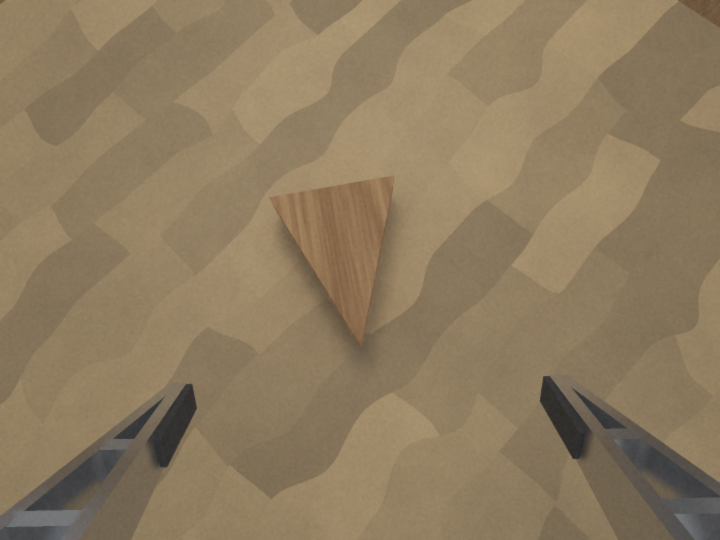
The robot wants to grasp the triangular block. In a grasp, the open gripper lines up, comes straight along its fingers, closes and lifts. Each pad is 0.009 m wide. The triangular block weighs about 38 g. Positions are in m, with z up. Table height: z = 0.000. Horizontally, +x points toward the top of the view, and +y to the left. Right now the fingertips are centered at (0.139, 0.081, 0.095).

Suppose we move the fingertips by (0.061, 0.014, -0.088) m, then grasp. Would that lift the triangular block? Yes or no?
Yes

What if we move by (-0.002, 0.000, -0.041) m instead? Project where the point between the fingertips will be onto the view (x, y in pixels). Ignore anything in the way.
(367, 392)

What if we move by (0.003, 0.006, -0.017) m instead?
(347, 381)

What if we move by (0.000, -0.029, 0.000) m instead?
(466, 391)

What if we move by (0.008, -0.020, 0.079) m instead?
(532, 348)

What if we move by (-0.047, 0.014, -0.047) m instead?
(329, 520)

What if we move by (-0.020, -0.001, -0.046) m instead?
(370, 441)
